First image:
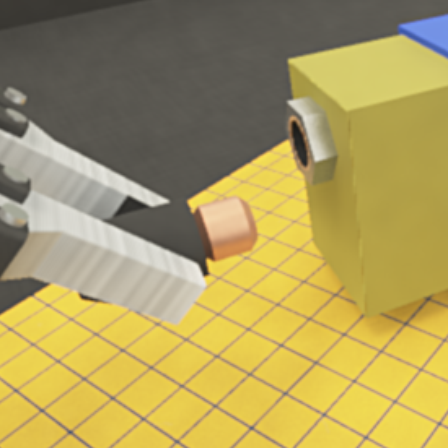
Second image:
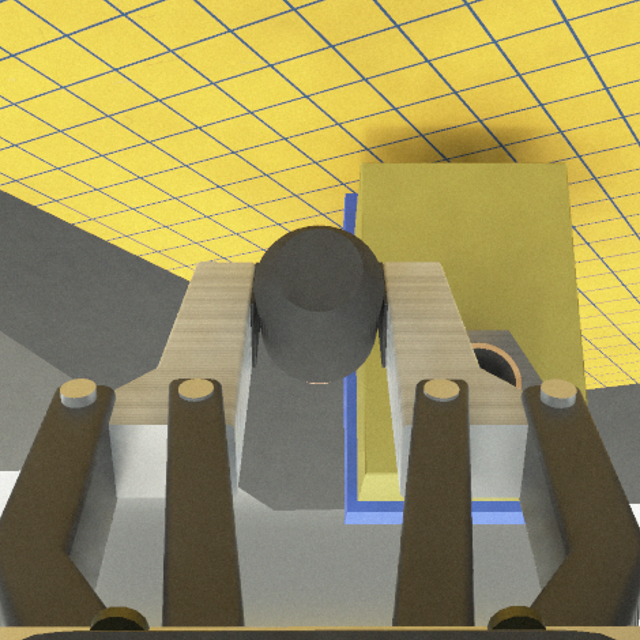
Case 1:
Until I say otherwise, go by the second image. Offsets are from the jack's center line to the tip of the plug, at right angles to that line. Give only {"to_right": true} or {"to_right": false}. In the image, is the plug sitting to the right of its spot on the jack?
{"to_right": false}
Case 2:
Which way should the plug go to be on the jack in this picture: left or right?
right
